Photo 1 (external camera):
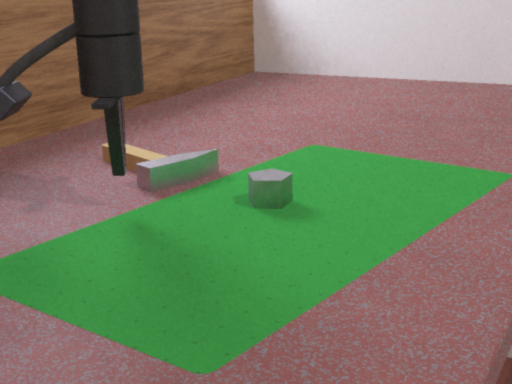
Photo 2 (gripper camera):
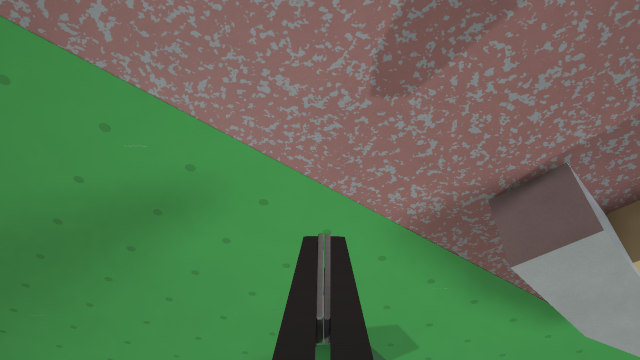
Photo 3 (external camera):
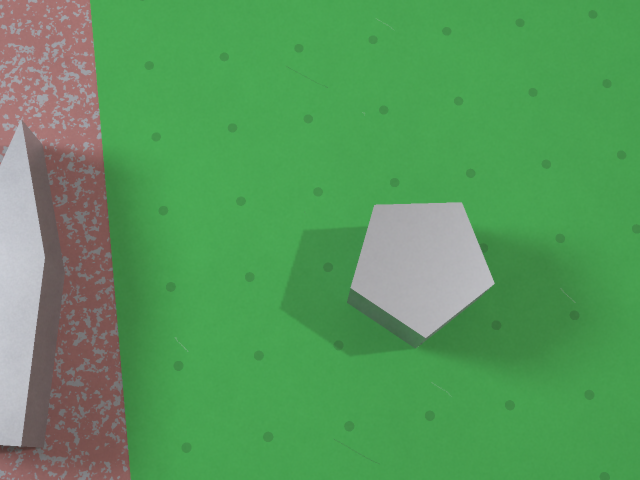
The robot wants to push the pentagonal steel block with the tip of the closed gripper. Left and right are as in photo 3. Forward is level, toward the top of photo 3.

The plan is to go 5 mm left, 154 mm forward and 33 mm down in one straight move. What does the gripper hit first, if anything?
Nothing
